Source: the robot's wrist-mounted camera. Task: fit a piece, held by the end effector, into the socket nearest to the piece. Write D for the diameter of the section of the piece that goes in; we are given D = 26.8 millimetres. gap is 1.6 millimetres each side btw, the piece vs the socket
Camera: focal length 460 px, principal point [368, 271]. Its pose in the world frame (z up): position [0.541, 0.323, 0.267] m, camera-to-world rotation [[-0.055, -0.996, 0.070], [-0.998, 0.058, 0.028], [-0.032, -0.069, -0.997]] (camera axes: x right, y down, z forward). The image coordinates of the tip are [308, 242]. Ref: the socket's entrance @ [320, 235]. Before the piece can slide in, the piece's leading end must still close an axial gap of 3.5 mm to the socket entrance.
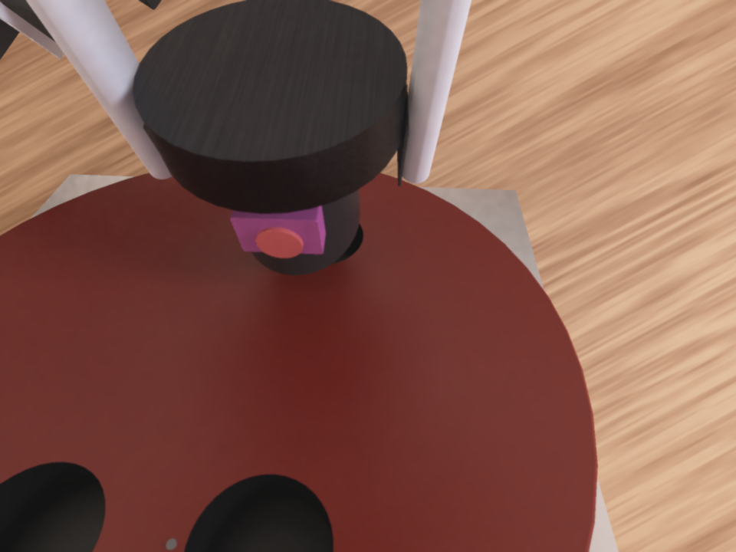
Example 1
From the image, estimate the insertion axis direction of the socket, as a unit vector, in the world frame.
[-0.65, 0.07, -0.76]

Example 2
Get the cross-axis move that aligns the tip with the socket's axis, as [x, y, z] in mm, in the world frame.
[5.5, -3.3, -4.9]

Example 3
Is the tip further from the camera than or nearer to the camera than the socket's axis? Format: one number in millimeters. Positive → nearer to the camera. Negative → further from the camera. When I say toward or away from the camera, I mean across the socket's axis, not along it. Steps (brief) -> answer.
Tip at [308, 242], socket at [320, 235]
Gap along the axis ≈ 3.5 mm
Pushed straight in, it lands at [309, 250]
Its miss has a component of 13.4 px nearer to the camera
Scale that way ≈ 1.96 px/mm
Offset = 13.4 / 1.96 = 6.8 mm
Answer: +6.8

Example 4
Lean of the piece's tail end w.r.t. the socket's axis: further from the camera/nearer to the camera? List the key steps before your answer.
Tip at [308, 242]
50 mm back along its center line: [282, 116]
If it were straight, that would be at [290, 94]
The difference has a component of 18.0 px nearer to the camera
At about 1.87 px/mm, that's 18.0 / 1.87 = 9.6 mm
Its tail end leans asin(9.6 / 50) = 11° that way, so its tip points further from the camera
Answer: Nearer

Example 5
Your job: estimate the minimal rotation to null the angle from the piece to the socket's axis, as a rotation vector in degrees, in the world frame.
[1, 11, 0]

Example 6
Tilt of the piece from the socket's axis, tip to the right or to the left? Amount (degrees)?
3° right

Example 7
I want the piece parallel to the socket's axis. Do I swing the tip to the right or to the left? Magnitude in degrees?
3° left

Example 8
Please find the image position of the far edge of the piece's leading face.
[305, 216]

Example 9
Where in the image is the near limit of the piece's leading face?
[311, 269]

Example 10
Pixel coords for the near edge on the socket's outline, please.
[323, 265]

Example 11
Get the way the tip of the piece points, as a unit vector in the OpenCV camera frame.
[0.01, 0.54, 0.84]
